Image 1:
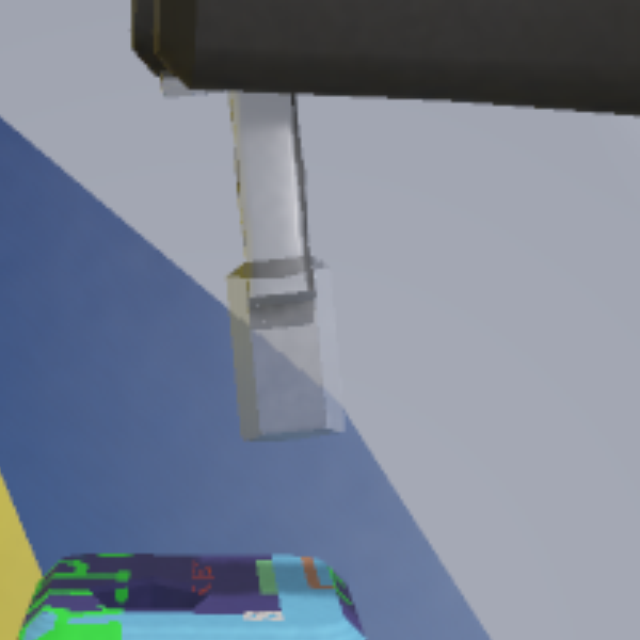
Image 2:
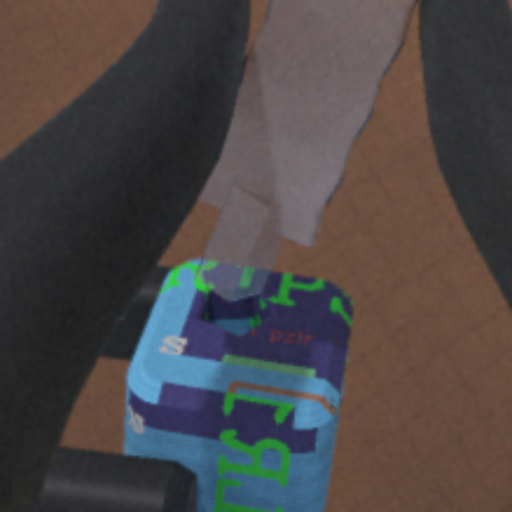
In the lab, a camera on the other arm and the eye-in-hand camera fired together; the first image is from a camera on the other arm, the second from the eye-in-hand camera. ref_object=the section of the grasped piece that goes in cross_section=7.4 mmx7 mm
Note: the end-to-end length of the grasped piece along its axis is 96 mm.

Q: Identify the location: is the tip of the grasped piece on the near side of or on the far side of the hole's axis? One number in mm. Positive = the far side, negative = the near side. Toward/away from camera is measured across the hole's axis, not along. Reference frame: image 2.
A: -9.9
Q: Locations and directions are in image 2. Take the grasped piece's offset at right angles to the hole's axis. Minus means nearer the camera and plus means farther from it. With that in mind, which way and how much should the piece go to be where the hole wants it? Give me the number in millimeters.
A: +9.9 mm
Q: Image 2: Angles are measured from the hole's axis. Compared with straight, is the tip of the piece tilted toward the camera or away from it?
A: The tip is tilted 4.0° toward the camera.
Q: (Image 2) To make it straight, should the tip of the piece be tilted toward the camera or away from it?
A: The tip should be tilted 4.0° away from the camera.
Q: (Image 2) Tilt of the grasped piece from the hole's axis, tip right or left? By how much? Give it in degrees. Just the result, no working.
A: left, 16.0°
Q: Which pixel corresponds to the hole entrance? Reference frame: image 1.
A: [150, 594]
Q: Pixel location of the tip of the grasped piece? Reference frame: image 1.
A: [293, 435]
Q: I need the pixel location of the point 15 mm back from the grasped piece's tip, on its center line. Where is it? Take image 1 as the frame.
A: [273, 219]
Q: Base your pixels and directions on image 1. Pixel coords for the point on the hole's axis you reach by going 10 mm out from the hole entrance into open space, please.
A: [150, 456]
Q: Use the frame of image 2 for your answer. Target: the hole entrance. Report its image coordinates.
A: [235, 306]
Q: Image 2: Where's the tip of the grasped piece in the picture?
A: [226, 279]
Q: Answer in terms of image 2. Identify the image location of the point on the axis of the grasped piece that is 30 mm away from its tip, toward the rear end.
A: [332, 29]
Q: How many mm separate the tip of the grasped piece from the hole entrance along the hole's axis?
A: 11.5 mm
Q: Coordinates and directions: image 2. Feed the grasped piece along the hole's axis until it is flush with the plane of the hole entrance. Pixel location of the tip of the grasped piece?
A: [219, 366]
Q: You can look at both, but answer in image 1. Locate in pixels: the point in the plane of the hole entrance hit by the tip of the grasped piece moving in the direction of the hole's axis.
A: [288, 594]
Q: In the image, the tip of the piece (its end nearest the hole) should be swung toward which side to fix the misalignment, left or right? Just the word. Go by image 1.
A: left
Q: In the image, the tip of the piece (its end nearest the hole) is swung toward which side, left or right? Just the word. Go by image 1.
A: right
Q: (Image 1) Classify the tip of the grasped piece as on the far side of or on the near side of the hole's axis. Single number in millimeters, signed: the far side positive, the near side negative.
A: 0.4
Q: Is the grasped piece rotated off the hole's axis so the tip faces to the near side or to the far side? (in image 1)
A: near side
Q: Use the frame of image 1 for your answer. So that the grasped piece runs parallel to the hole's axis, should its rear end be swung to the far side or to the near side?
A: near side
